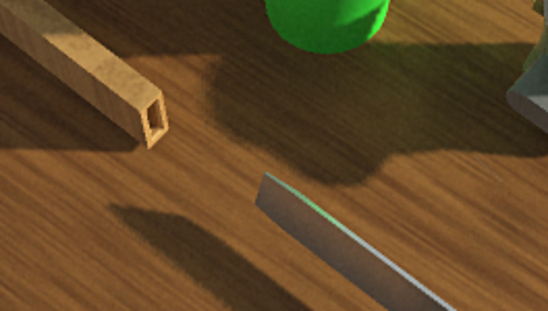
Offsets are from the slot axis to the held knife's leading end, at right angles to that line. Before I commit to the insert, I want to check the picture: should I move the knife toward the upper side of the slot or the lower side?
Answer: Move it toward the lower side in the picture.
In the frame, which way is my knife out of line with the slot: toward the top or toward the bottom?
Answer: top
